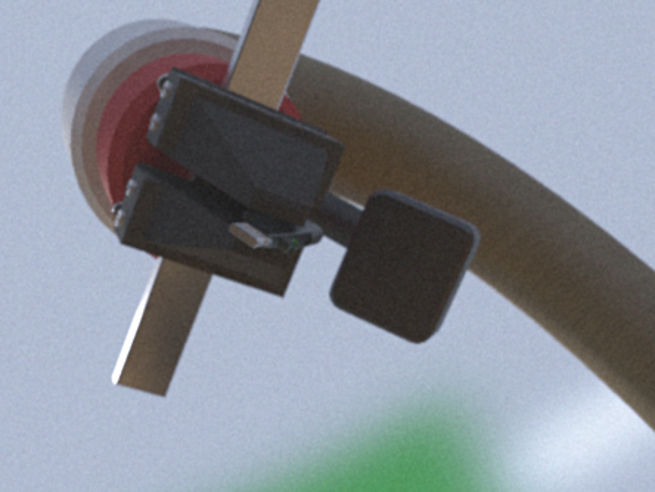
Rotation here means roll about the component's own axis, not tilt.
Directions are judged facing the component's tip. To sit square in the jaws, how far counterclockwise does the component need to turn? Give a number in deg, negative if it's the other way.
10
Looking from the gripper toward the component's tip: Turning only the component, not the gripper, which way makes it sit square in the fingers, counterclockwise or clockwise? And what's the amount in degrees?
clockwise, 10°
